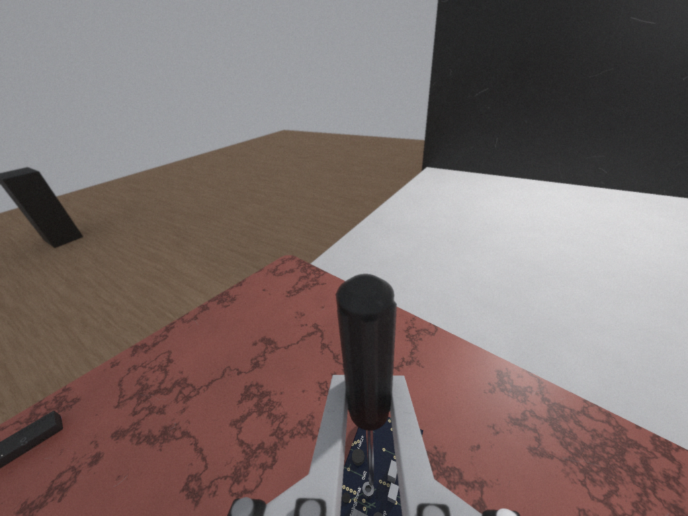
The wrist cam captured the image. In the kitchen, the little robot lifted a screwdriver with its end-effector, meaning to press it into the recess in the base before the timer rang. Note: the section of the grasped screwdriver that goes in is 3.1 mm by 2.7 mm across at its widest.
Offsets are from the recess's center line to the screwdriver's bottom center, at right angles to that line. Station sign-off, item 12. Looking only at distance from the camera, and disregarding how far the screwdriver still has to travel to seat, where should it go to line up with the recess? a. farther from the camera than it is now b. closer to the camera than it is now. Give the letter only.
b

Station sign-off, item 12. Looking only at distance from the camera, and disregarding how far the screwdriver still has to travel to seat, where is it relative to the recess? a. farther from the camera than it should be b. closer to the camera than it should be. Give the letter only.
a

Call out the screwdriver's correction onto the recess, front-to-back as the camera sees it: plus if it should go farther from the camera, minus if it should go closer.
-2 mm

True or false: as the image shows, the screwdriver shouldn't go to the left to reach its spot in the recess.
False

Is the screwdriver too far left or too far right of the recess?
right
